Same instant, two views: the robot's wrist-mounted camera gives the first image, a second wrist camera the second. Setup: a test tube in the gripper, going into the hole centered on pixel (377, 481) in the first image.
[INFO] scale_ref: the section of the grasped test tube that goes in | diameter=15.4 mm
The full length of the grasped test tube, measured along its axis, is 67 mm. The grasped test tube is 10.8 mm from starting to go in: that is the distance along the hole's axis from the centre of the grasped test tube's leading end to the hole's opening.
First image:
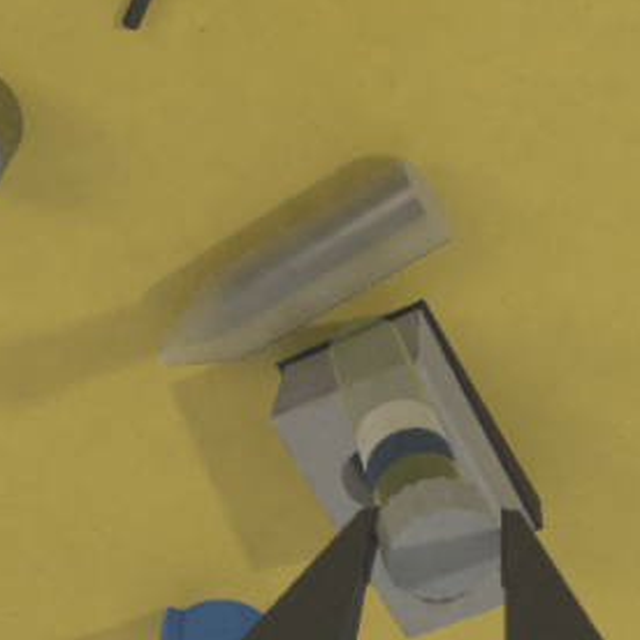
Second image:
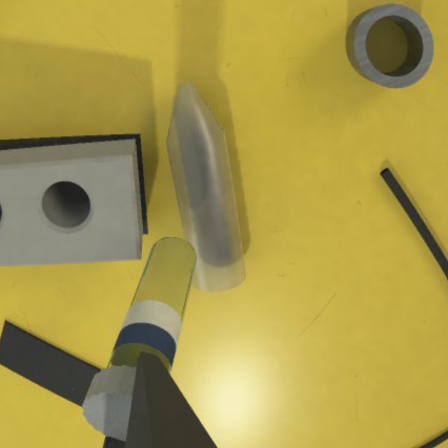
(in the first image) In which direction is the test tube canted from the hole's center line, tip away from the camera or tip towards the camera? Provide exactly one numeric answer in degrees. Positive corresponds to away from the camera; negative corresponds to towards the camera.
-5

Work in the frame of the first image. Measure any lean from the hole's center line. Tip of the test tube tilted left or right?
Left

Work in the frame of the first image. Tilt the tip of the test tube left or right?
Right

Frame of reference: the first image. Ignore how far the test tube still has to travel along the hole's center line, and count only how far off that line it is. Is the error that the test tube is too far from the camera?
No

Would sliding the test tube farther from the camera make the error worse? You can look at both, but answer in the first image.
No
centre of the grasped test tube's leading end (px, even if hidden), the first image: (364, 346)
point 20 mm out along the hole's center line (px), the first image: (373, 528)
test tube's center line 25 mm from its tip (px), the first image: (389, 411)
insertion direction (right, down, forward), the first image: [-0.07, -0.30, 0.95]
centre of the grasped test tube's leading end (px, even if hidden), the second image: (174, 255)
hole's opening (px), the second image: (65, 206)
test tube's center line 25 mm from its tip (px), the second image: (159, 303)
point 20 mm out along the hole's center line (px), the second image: (53, 226)
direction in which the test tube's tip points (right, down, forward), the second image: [0.23, -0.45, 0.86]
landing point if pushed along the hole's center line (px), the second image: (172, 242)
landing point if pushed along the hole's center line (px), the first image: (368, 326)

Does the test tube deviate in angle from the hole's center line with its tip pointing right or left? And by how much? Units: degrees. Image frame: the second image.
9 deg right

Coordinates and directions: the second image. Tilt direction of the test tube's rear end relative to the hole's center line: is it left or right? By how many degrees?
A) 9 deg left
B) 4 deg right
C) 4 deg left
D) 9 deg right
A
